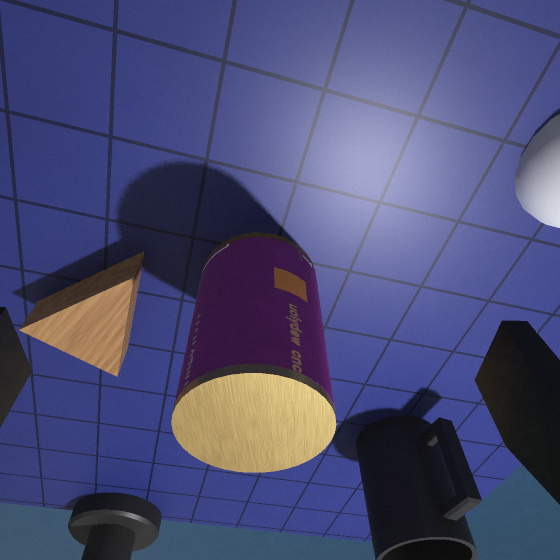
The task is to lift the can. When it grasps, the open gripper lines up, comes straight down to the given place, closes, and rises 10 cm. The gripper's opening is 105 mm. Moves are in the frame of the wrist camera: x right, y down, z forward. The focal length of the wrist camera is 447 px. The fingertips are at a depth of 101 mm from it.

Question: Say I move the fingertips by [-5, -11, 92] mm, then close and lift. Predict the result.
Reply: The fingers miss it, and close on air.
